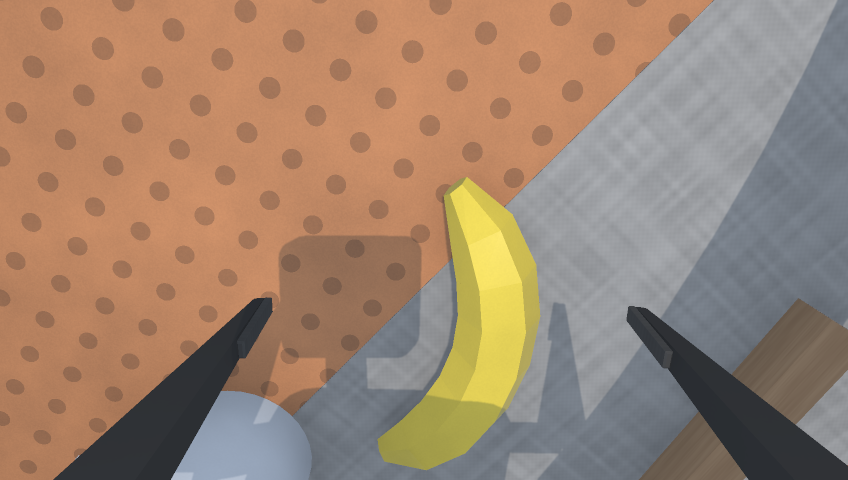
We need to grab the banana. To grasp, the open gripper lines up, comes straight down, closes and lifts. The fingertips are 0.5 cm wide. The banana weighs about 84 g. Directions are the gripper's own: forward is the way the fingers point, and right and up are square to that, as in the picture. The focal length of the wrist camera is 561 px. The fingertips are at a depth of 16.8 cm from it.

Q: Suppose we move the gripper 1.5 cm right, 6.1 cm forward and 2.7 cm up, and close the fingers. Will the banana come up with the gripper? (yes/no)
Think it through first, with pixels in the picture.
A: Open fingertips: [347, 173] and [620, 180]
Their height above the table: 1.5 cm
Way in: clear.
Between the pads: nothing. They close 0.7 cm to the side of it.
Answer: no

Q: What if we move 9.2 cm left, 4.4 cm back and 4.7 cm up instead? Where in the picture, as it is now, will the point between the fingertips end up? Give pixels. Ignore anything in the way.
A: [2, 176]

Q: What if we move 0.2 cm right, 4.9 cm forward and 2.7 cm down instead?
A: [446, 318]

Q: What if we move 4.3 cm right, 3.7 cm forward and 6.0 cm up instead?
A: [582, 97]
